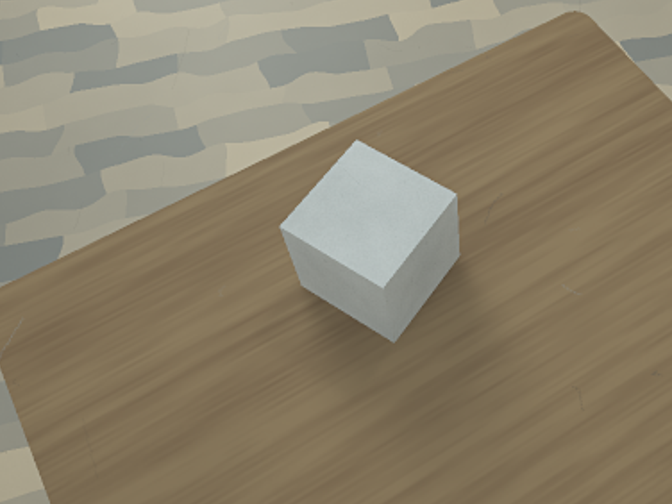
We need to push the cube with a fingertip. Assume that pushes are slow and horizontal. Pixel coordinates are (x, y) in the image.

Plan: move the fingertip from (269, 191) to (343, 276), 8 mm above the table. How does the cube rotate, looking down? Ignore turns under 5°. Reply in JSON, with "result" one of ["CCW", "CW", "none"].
{"result": "CCW"}
